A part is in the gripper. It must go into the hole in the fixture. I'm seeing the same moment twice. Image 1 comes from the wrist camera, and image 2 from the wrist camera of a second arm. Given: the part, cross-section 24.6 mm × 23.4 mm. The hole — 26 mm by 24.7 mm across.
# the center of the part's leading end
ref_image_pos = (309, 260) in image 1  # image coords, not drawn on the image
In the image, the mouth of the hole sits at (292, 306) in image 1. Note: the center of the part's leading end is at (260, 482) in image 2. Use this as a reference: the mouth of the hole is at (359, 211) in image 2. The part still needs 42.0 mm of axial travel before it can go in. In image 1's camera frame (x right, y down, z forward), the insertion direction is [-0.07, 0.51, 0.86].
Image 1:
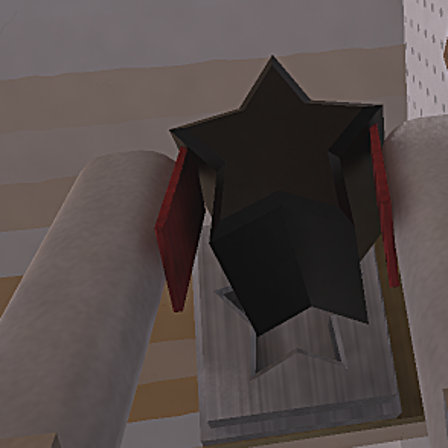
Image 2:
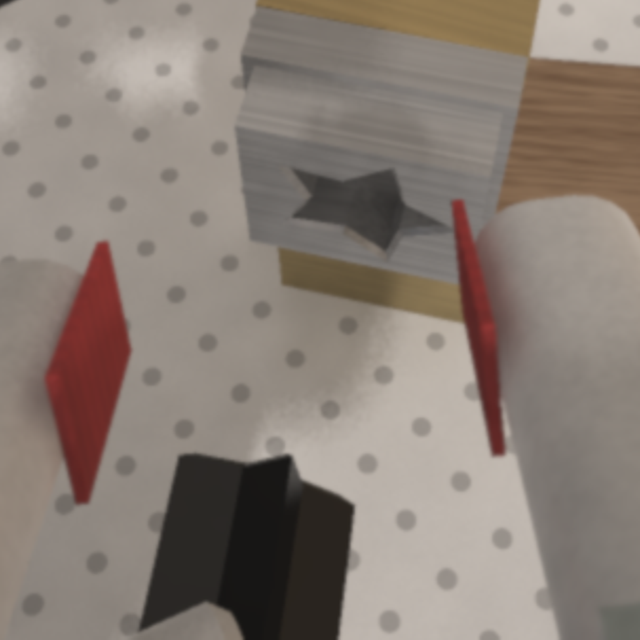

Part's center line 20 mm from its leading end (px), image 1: (292, 200)
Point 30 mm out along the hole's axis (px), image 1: (295, 259)
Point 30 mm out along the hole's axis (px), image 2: (311, 400)
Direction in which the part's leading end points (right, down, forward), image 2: [0.11, -0.76, 0.65]
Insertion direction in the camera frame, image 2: [0.22, -0.82, 0.53]
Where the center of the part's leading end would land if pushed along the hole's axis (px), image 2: (333, 210)
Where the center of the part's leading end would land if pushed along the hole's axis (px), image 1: (301, 327)

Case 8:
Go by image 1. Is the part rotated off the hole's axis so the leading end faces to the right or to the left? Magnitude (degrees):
8 degrees right

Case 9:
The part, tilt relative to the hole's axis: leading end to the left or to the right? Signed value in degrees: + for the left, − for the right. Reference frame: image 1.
-8

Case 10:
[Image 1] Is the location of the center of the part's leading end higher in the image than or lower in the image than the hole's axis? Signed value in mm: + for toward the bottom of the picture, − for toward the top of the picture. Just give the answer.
3.8

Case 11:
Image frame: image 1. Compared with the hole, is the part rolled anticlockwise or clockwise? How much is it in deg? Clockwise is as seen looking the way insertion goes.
3 degrees clockwise

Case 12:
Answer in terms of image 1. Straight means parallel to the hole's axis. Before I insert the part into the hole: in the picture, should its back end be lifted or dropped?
Dropped

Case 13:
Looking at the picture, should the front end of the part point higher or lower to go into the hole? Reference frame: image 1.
higher
